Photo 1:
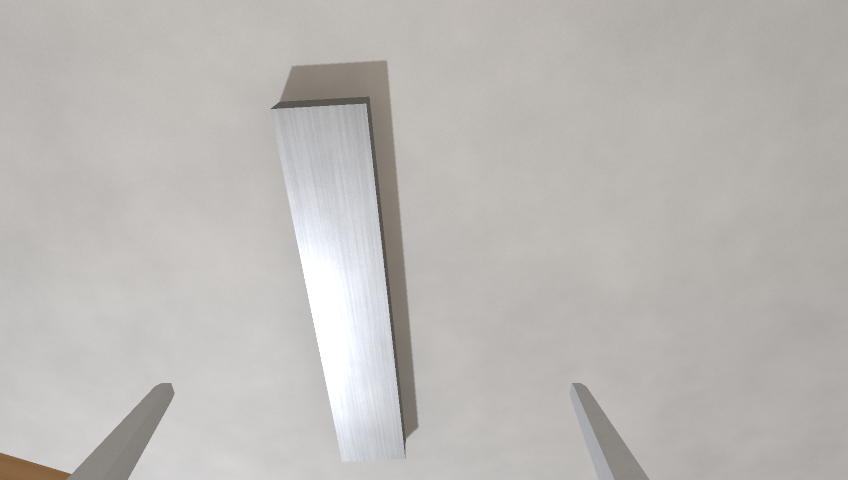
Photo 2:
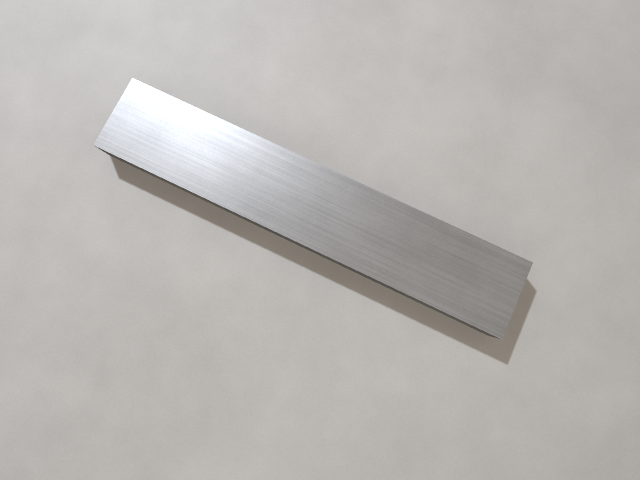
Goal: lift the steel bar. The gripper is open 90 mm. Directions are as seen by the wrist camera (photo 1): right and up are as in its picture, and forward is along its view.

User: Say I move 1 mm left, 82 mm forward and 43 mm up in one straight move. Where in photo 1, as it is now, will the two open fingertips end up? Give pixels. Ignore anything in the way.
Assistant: [280, 215] and [504, 216]

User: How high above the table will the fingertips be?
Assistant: 32 mm

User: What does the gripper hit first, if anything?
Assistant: Nothing
